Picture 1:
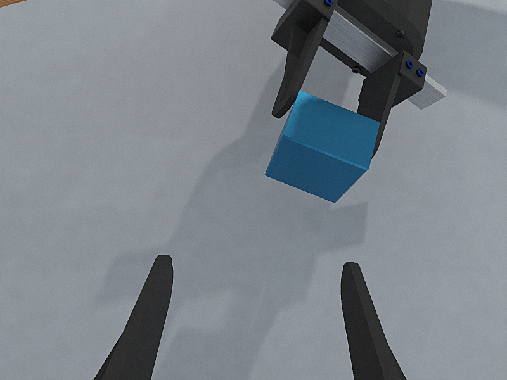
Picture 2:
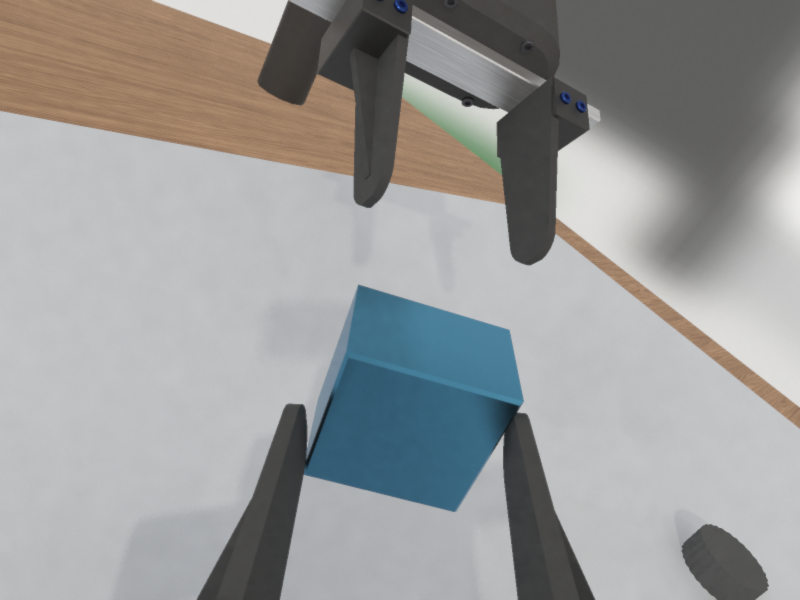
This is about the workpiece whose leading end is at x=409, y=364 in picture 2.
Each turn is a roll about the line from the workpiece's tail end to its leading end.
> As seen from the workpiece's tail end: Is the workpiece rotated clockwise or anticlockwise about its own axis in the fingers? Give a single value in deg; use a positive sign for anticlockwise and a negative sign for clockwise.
-17

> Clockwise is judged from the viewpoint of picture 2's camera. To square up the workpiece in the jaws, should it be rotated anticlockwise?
yes

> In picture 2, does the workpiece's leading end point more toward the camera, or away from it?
away

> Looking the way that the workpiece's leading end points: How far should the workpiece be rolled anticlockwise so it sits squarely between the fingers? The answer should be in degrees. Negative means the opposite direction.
17

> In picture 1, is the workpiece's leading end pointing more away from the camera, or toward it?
toward

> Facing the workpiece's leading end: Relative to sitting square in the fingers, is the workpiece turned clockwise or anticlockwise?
anticlockwise
